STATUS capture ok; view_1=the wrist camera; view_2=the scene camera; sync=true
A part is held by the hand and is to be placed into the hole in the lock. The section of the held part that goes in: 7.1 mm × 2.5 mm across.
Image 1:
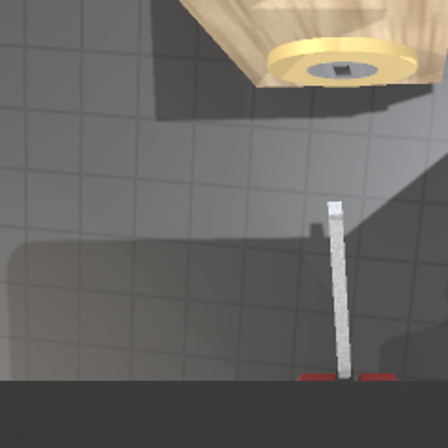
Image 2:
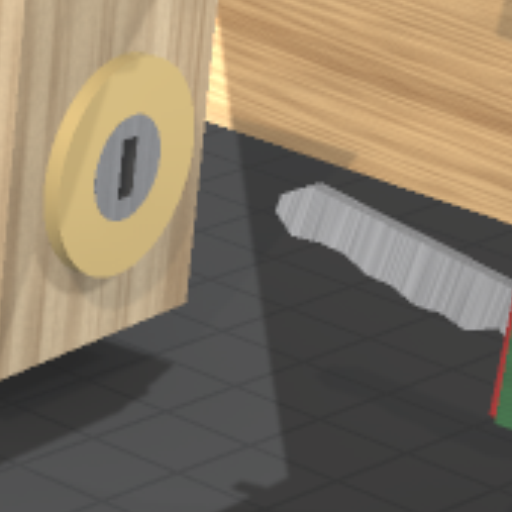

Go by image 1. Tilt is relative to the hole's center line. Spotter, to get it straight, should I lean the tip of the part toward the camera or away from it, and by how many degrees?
Away from the camera, 10.7°
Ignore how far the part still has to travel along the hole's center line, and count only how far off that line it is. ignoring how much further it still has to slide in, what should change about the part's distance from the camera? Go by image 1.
make it farther
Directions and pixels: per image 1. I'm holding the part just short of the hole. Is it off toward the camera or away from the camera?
It's off toward the camera.
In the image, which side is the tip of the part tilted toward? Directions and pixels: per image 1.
Left
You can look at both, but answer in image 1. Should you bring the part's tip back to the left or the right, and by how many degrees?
The right, 3.5°
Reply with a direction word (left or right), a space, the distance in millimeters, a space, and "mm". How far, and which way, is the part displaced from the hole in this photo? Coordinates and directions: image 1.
left 1.4 mm
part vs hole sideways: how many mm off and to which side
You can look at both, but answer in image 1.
1.4 mm, left
